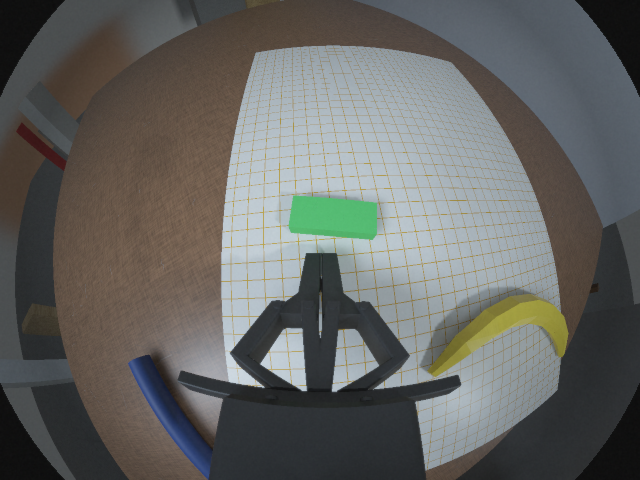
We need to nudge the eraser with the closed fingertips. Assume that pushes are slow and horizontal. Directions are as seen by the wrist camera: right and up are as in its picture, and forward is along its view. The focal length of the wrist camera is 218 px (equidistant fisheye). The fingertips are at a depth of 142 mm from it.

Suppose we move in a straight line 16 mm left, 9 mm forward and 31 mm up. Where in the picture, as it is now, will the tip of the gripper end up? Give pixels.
[298, 215]

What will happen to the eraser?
It slides, and turns clockwise by about 25° (seen from above).

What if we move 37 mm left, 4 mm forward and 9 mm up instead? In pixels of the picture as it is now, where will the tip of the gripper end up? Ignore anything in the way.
[267, 247]

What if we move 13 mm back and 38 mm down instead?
[321, 322]
